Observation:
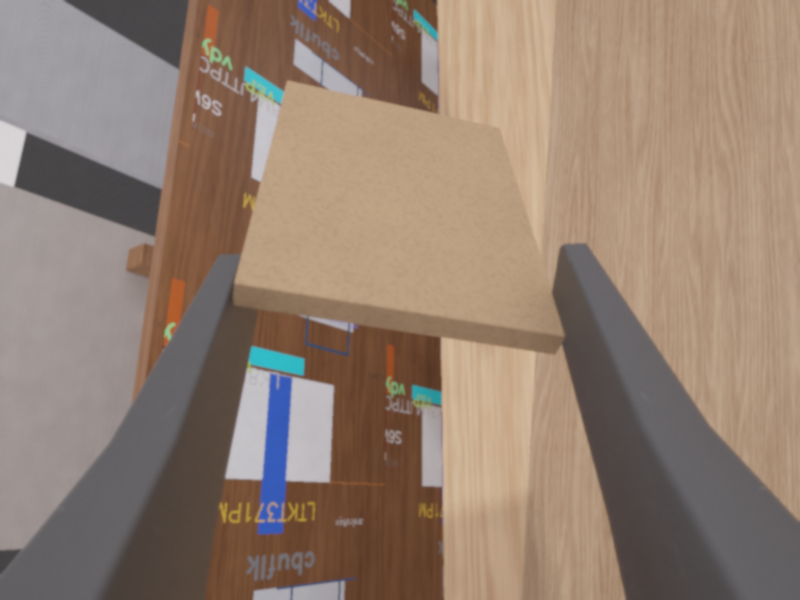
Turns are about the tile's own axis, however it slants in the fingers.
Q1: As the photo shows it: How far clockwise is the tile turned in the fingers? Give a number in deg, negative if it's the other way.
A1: +16
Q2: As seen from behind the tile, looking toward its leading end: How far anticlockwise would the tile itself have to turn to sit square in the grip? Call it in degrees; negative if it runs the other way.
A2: +16
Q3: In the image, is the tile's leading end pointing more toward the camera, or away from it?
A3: Away
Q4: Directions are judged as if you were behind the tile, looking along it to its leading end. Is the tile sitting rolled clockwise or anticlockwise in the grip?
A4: Clockwise
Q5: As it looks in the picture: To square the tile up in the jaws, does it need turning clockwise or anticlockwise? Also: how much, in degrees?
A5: 16° anticlockwise
